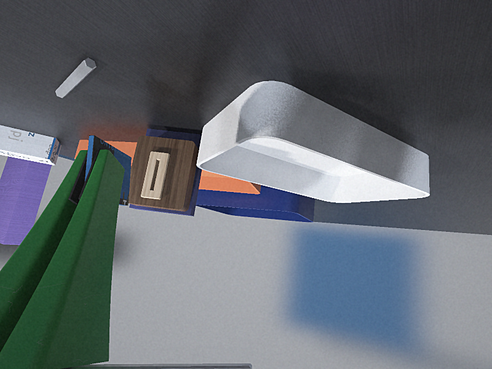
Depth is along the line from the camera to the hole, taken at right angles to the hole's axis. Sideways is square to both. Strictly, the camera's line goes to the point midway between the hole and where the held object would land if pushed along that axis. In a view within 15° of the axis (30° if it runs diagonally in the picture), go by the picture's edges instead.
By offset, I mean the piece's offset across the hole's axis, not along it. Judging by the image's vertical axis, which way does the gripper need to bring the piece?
Up
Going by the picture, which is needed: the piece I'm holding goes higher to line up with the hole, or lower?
higher
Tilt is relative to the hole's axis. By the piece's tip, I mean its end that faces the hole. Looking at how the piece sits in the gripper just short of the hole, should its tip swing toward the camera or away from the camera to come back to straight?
Its tip should swing 4° toward the camera.
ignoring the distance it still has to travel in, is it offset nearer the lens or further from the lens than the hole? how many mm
nearer the lens, 24.5 mm
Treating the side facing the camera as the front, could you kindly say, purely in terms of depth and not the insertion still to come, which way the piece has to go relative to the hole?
Toward the back
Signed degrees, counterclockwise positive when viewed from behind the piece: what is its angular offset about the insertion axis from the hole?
+8
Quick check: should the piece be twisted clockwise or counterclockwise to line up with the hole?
clockwise
